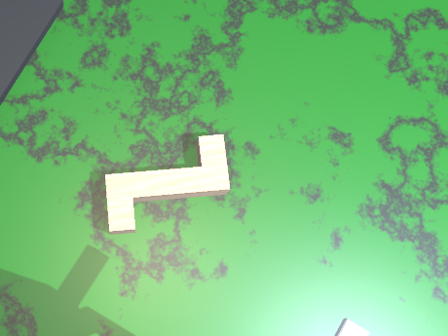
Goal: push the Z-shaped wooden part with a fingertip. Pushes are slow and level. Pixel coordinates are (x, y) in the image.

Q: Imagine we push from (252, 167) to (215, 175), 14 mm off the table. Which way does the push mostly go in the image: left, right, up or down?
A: left

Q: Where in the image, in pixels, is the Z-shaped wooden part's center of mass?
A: (166, 184)

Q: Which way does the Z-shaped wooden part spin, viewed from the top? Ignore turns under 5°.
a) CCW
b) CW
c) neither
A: c
